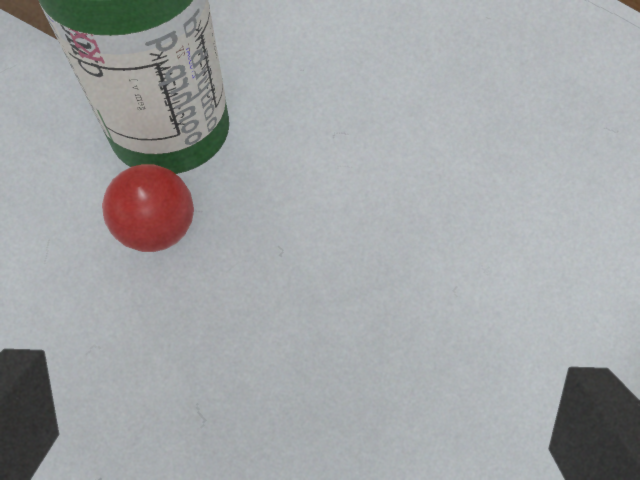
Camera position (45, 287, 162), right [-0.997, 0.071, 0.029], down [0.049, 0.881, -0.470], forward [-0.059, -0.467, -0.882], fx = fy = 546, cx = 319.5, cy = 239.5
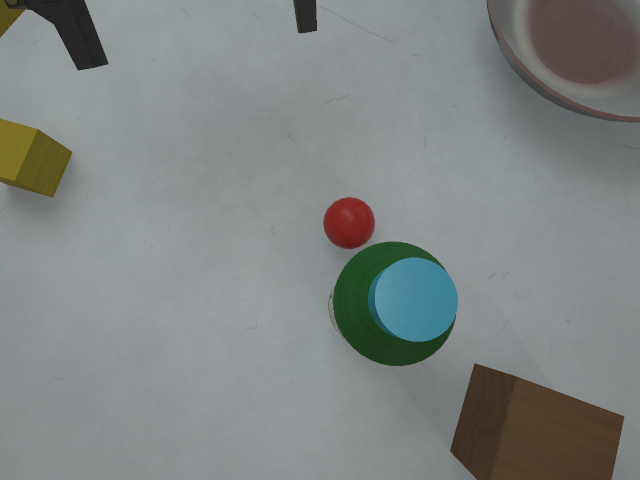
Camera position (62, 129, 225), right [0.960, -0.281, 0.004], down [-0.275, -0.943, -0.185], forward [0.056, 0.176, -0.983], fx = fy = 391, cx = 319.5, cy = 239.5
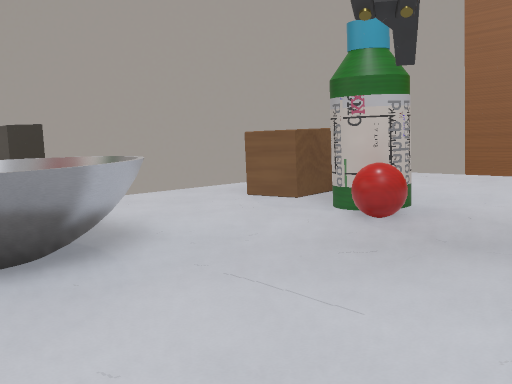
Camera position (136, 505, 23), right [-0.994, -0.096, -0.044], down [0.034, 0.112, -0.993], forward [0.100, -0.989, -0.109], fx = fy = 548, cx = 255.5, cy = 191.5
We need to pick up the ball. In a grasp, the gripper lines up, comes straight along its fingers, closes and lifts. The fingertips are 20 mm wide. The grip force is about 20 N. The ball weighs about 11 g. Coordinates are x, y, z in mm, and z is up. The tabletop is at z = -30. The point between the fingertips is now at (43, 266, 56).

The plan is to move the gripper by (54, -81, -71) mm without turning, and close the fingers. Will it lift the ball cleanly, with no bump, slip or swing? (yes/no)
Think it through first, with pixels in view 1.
Open fingertips: (14, 224) and (275, 233)
Their height above the table: 15 mm
Way in: clear.
The fingers overlap it by 11 mm from their tips.
Width at the pads: 30 mm
Once gripped, the pads press on it about 25° from head-on.
Weight: about 11 g
Center of mass: (149, 208)
The pads can hold that.
Answer: yes

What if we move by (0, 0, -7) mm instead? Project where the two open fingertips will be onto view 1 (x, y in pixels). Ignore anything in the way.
(66, 402) and (543, 416)

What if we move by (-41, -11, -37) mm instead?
(276, 371) and (638, 382)

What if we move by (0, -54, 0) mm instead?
(88, 163) and (495, 178)

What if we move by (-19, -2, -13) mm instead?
(169, 391) and (616, 405)
